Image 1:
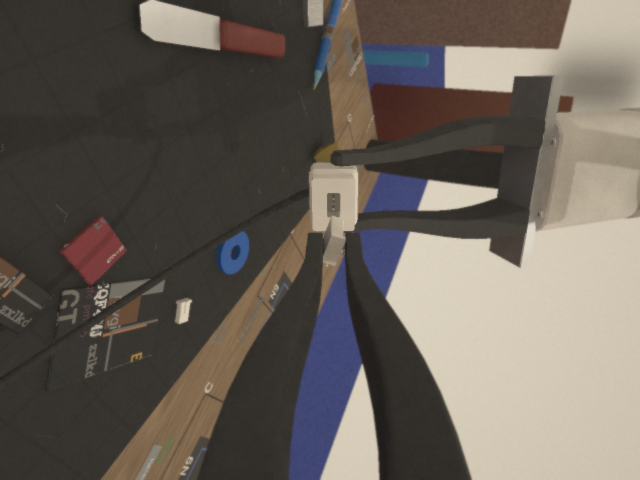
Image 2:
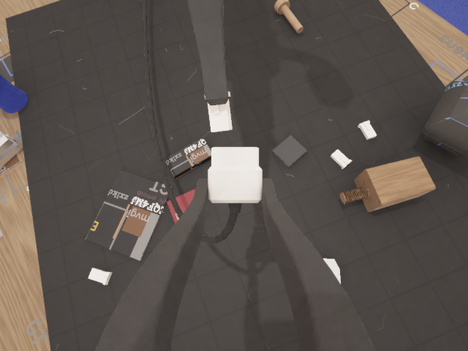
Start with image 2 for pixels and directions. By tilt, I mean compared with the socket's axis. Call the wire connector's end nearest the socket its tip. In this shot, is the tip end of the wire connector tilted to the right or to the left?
It's tilted to the right.
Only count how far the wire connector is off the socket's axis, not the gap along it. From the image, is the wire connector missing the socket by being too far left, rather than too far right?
Yes
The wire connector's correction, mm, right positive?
6.1 mm
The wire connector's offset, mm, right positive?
-6.1 mm
